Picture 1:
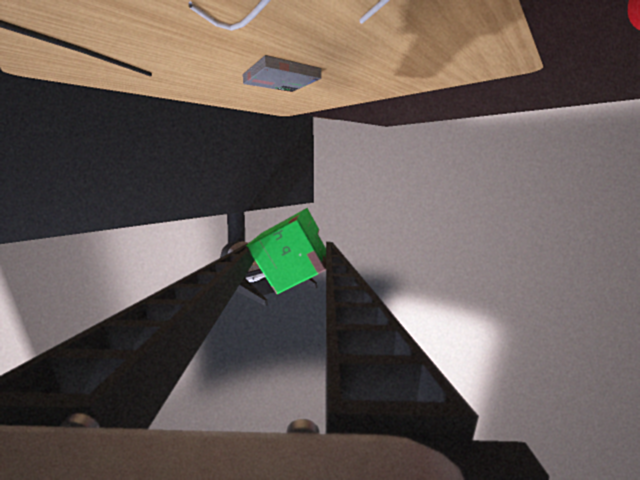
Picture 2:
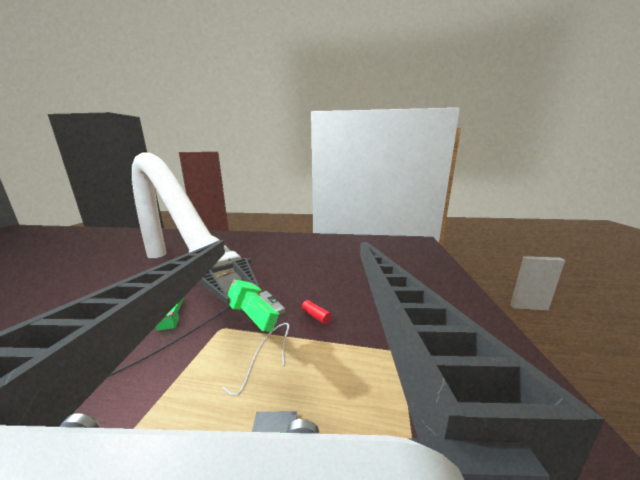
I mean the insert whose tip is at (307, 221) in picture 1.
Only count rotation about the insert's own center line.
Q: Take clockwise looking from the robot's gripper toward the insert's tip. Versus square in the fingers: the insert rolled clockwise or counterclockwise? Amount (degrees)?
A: 29° counterclockwise

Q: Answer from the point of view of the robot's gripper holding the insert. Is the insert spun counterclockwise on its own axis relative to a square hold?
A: yes
